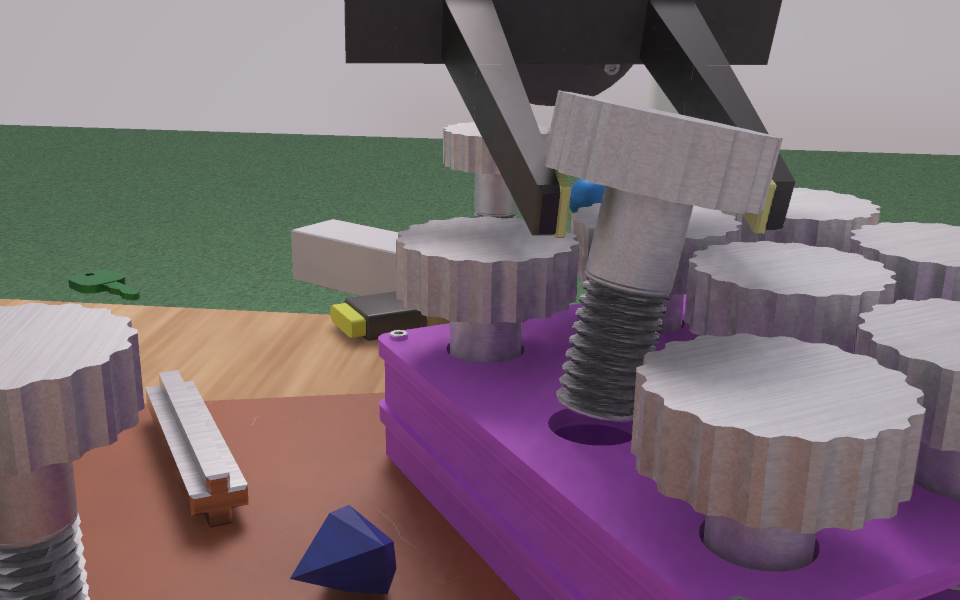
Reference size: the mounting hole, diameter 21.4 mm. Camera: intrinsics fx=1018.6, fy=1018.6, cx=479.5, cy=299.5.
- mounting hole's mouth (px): (595, 424)
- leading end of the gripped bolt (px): (597, 407)
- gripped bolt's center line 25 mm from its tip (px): (622, 302)
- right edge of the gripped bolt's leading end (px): (636, 416)
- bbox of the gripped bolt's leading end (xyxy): [558, 392, 636, 422]
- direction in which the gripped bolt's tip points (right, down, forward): [-0.20, 0.95, 0.23]
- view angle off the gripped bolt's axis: 72 deg
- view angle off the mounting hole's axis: 65 deg
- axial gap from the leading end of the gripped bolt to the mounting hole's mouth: 4 mm
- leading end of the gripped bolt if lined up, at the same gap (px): (595, 409)
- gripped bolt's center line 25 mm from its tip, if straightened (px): (603, 302)
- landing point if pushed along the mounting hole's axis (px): (596, 422)
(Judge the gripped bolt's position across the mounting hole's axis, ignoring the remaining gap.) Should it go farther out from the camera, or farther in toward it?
Farther in toward the camera, 1 mm.
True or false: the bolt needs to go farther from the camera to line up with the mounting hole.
False
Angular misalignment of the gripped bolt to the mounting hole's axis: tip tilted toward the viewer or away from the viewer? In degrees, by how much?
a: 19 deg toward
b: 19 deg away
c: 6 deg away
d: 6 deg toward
d
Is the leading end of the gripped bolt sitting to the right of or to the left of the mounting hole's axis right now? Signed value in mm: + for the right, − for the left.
0
